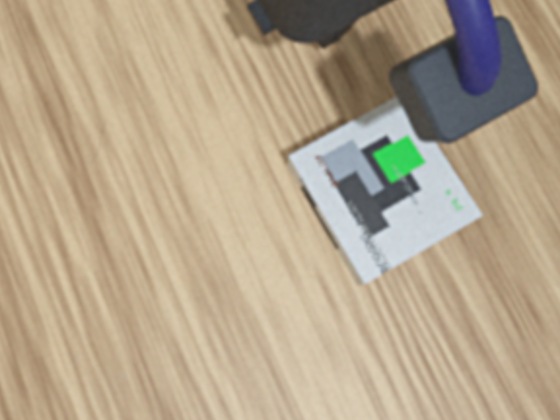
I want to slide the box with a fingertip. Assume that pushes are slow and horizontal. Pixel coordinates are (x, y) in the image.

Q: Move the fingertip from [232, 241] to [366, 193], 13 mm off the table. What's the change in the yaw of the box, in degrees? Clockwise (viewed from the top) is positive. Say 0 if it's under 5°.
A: 0
